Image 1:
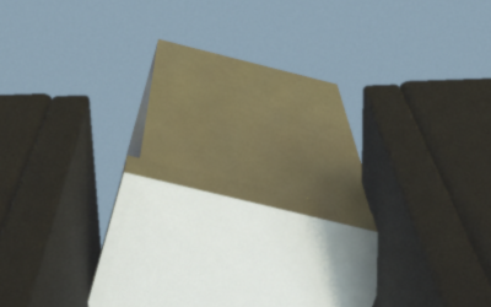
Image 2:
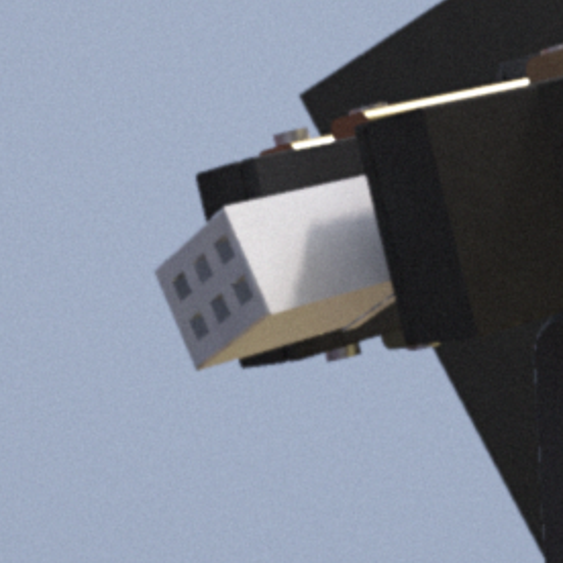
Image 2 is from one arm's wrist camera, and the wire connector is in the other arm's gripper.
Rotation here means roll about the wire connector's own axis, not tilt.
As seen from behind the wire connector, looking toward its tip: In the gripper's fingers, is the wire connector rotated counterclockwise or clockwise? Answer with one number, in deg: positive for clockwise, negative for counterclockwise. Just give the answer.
17
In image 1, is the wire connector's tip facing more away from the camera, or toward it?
away
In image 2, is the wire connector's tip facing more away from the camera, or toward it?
toward
